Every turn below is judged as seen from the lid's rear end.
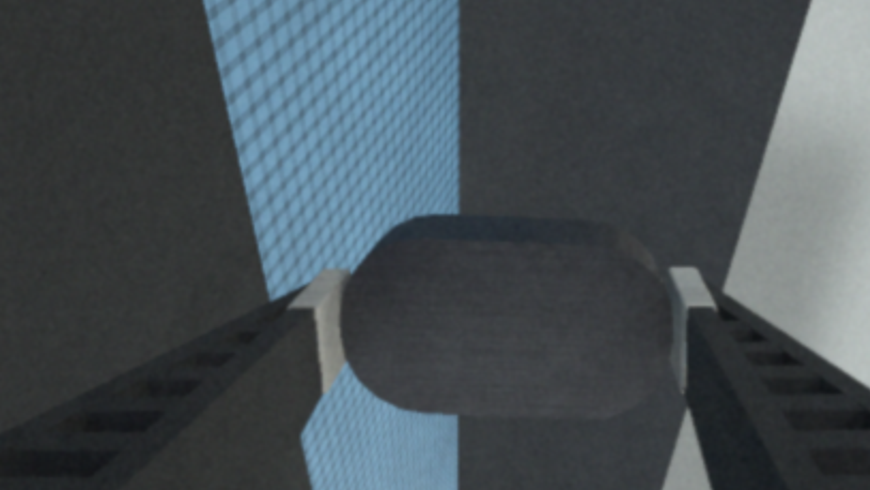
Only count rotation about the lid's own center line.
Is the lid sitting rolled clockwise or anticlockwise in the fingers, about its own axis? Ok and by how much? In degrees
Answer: Clockwise, 3°
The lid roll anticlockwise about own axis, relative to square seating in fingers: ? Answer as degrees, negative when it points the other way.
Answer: -3
